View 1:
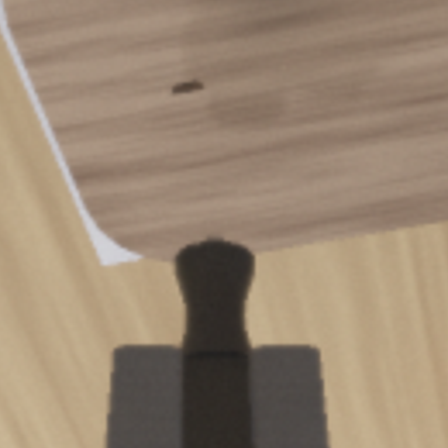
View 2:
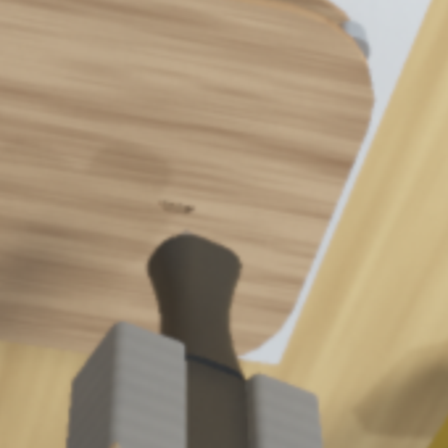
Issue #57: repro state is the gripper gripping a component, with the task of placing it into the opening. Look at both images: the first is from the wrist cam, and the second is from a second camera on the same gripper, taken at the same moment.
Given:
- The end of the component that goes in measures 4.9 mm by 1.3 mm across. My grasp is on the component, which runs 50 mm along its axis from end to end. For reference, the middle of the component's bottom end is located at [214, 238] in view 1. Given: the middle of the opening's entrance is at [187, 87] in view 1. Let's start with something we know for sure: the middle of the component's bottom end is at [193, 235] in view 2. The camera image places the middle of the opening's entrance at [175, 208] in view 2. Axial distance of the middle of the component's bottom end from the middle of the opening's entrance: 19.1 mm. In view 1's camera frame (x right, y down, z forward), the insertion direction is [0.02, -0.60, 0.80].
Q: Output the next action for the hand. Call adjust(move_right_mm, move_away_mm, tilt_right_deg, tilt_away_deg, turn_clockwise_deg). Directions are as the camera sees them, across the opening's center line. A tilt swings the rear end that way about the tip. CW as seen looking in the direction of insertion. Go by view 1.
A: adjust(-4.7, -11.4, -2, 0, -15)

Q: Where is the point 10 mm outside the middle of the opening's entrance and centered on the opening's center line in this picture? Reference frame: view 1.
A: [184, 130]

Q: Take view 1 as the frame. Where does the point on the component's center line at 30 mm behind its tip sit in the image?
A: [216, 414]

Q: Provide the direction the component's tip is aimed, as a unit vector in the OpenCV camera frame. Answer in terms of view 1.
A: [0.00, -0.60, 0.80]

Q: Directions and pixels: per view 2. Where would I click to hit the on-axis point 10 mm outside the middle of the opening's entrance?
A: [177, 258]

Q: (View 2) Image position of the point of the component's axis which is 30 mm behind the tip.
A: [196, 430]

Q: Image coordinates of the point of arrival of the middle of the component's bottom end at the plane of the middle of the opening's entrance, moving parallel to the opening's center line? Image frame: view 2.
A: [188, 138]

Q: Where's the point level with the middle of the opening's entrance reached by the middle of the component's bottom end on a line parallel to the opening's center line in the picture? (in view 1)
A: [216, 150]

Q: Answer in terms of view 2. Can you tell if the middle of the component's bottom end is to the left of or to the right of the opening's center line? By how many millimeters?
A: Right, 2 mm

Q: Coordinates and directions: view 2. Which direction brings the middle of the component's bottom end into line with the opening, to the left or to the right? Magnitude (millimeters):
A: Left, 2 mm
